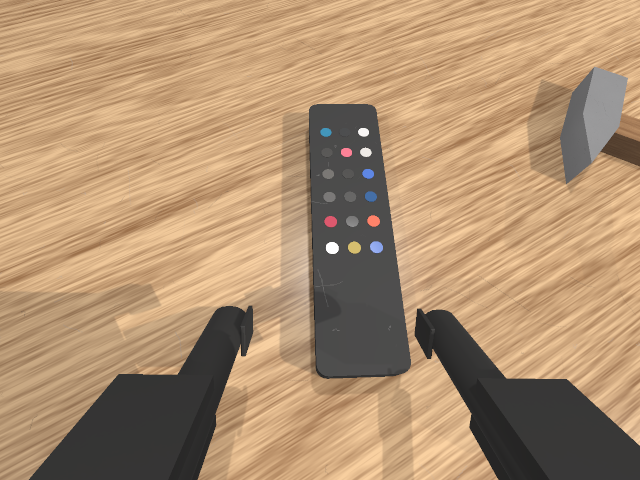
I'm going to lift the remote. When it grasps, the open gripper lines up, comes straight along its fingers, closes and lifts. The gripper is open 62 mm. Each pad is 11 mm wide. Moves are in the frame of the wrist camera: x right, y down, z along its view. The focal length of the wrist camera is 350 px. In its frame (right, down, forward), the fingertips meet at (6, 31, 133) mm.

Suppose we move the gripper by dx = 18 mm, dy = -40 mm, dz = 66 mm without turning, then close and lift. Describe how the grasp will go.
It's held firmly, and lifts cleanly.

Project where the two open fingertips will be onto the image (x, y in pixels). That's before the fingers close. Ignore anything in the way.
(307, 223) and (416, 225)

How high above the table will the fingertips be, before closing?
14 mm

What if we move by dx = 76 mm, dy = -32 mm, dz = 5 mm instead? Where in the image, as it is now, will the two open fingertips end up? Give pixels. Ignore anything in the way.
(450, 233) and (604, 236)

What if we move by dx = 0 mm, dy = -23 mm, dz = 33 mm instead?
(266, 253) and (396, 256)

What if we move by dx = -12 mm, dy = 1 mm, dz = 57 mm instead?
(252, 297) and (365, 299)

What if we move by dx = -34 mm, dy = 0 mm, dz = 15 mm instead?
(180, 310) and (326, 313)

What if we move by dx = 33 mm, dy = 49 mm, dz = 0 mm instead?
(338, 447) and (500, 448)
